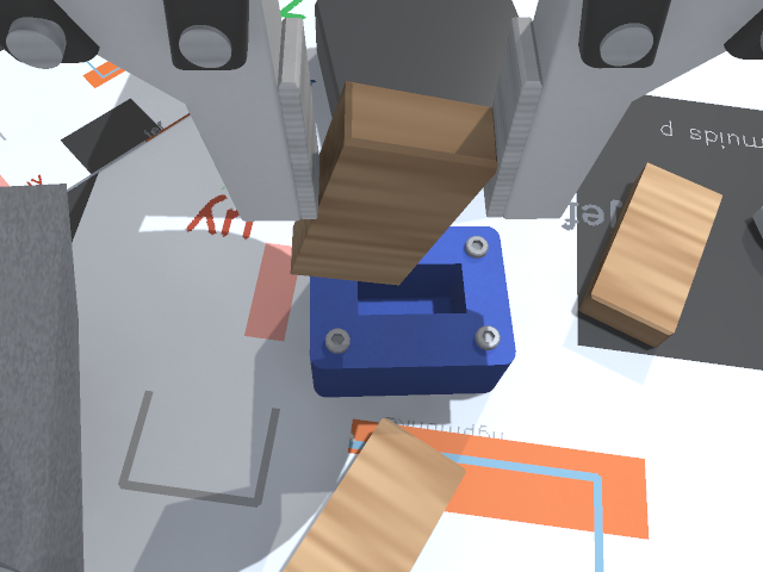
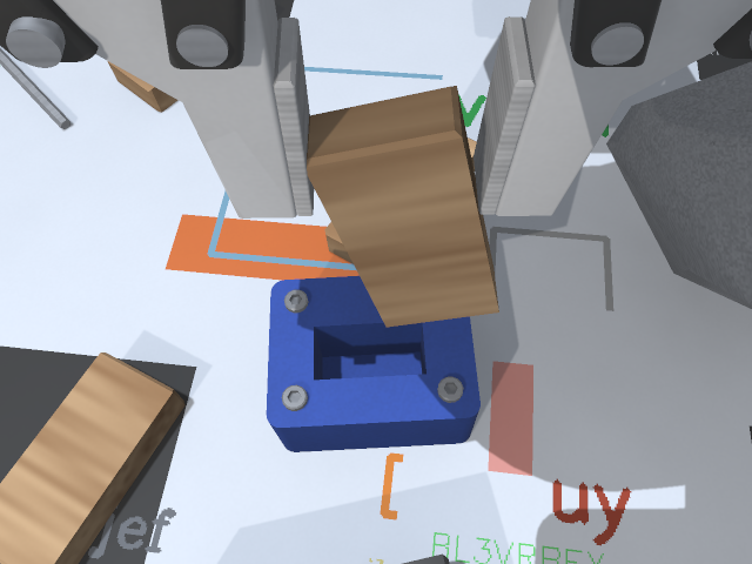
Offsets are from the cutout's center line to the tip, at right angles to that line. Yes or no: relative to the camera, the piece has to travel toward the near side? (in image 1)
No

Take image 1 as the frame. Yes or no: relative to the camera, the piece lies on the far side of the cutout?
No

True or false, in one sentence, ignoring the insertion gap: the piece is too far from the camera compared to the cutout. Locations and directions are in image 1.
False, it is not too far from the camera.

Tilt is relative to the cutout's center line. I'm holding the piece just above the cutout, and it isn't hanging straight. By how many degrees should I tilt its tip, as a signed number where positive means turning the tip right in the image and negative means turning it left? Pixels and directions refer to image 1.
13°

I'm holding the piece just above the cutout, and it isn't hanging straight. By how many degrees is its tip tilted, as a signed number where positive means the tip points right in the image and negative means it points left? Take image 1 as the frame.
-13°

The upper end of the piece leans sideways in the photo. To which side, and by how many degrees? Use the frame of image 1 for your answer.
Right, 13°

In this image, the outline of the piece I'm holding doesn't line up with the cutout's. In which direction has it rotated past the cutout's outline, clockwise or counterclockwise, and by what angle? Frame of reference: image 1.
Clockwise, 2°.

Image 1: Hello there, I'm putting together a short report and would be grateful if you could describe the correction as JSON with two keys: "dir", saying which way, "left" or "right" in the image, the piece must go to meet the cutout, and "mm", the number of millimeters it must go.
{"dir": "right", "mm": 13}

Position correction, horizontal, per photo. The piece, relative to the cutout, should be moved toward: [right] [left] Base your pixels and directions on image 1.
Right

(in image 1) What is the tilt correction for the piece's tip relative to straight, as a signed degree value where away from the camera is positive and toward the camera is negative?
-4°

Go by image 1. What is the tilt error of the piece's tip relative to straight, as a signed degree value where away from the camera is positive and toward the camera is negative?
+4°

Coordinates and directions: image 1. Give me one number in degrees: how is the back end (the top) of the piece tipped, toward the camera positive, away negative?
+4°
